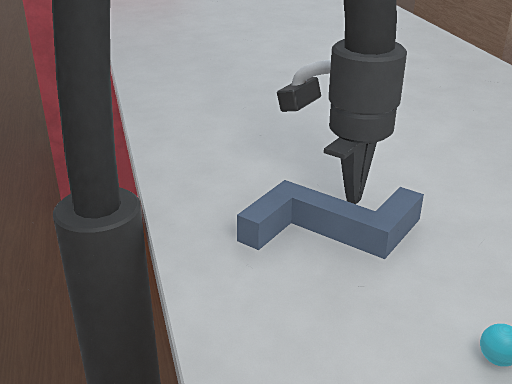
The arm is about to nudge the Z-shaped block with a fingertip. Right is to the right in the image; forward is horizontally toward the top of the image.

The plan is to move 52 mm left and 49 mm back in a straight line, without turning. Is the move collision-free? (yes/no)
no
